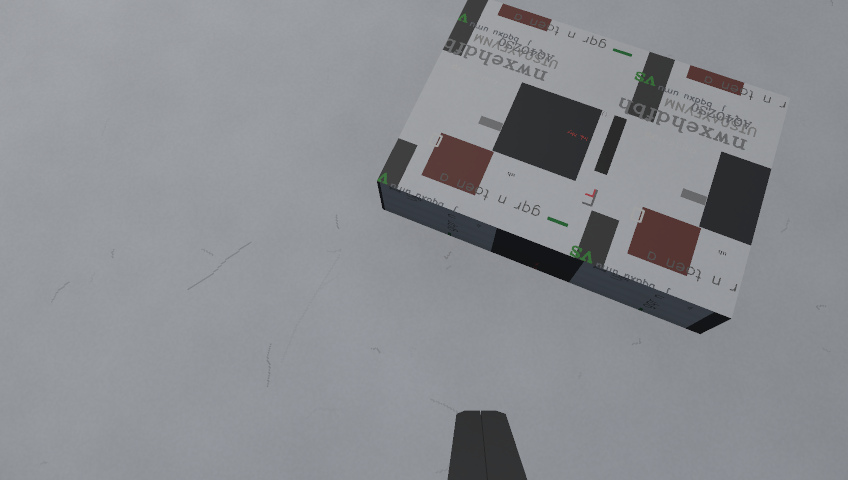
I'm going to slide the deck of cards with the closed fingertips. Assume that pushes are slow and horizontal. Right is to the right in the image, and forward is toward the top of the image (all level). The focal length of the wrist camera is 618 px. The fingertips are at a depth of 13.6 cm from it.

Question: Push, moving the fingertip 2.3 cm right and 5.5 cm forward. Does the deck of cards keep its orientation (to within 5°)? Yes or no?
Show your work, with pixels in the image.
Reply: The push goes from [480, 419] to [564, 192].
In the image, it goes mostly up.
The center of mass is at [579, 155]. Projected to the push's height, it's at [582, 150].
The push's line passes through the center of mass.
Pushing up, through the center of mass, slides it with almost no turn.
Answer: Yes

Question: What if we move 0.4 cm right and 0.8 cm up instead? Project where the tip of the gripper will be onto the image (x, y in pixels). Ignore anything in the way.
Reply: [501, 416]
